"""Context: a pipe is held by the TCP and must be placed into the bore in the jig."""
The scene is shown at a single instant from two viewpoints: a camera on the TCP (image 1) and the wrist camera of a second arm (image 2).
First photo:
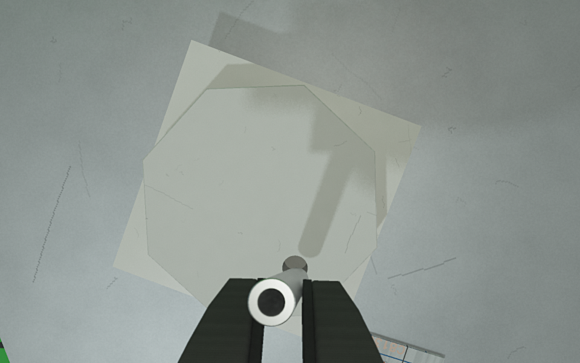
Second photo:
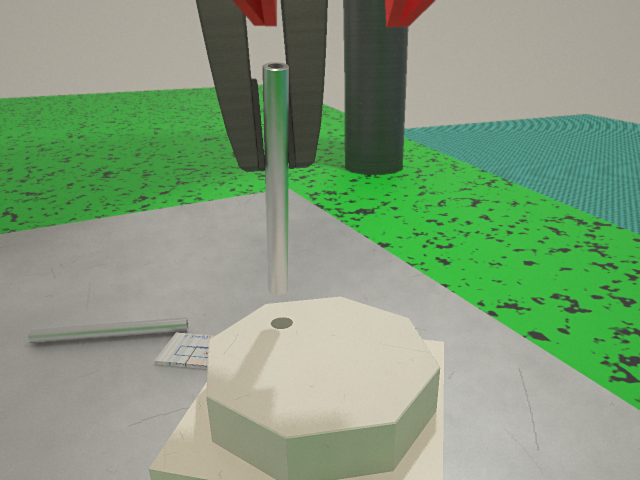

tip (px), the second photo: (277, 288)
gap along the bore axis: 14 mm
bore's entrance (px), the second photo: (281, 323)
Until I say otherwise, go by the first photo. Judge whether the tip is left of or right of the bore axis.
right
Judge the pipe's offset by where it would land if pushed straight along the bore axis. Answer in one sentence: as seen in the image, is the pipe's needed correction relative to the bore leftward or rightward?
Its needed correction is leftward.
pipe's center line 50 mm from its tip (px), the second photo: (276, 158)
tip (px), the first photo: (296, 280)
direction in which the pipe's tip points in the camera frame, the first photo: [0.05, 0.13, 0.99]
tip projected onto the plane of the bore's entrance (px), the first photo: (297, 268)
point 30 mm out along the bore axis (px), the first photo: (292, 296)
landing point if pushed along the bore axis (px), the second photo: (279, 323)
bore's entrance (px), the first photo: (294, 268)
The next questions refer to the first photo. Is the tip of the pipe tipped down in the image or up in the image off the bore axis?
down
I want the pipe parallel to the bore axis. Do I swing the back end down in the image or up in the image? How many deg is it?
down, 12.4 degrees
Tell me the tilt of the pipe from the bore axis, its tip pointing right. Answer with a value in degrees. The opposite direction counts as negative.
1.7
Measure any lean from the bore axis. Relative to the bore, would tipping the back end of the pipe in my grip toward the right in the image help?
Yes
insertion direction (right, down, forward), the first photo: [0.02, -0.08, 1.00]
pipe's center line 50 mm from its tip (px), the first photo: (284, 291)
